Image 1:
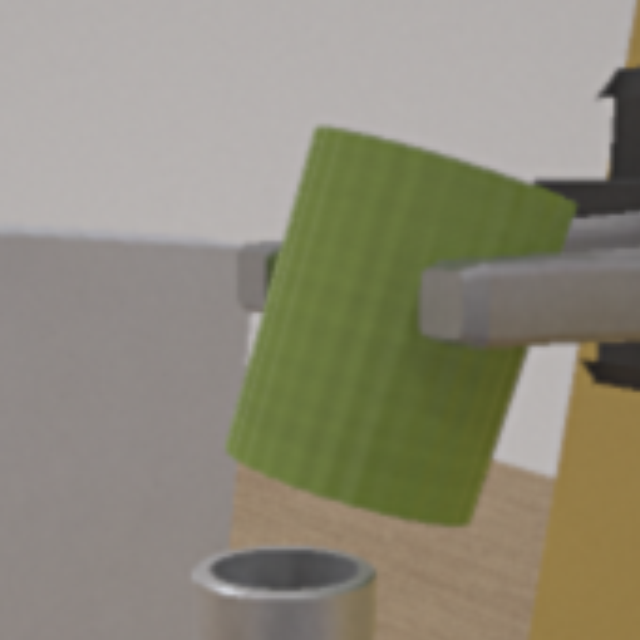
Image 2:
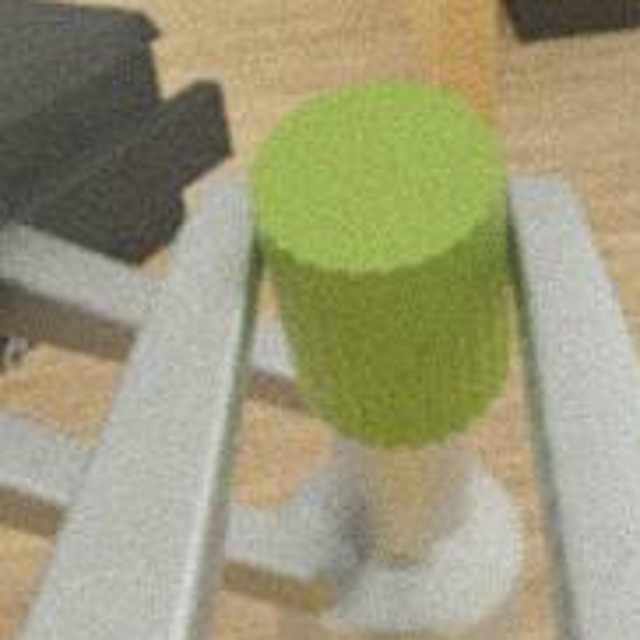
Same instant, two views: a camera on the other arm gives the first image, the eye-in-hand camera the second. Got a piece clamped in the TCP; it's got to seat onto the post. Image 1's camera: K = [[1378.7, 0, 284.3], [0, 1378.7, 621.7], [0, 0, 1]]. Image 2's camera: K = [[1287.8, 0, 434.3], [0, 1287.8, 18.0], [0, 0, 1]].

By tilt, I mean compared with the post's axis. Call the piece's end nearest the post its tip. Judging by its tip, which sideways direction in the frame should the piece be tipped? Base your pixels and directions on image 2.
Left
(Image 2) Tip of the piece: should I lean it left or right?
Left.
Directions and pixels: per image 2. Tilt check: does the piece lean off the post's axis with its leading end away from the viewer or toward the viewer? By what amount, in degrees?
15.5° away
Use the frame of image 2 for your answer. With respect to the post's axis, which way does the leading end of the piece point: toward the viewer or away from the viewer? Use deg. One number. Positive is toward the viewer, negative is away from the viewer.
-15.5
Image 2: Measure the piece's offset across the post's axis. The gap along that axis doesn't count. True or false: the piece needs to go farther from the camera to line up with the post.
True
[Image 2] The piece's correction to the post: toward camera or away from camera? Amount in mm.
Away from camera, 5.9 mm.
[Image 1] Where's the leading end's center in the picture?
(348, 483)
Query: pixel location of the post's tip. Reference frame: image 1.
(284, 568)
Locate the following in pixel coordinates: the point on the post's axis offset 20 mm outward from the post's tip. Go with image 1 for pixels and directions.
(284, 303)
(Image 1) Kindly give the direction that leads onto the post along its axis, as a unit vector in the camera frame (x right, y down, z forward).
[0.00, 0.95, 0.31]
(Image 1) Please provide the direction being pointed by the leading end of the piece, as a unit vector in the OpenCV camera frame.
[-0.28, 0.93, 0.26]
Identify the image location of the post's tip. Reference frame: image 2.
(401, 356)
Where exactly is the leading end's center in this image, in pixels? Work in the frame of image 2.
(404, 349)
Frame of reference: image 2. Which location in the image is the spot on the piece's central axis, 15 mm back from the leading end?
(387, 245)
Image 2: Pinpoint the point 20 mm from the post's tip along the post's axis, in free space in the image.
(404, 183)
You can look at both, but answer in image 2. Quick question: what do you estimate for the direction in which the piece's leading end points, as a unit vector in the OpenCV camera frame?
[0.08, 0.75, 0.66]
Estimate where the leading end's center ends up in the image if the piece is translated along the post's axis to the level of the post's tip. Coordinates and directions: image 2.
(403, 399)
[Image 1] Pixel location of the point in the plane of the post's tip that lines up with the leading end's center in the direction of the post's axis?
(346, 557)
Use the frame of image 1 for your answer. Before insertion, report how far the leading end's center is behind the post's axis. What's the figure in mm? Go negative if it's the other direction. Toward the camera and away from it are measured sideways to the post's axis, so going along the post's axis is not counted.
3.3
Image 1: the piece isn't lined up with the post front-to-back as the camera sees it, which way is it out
back, away from the camera
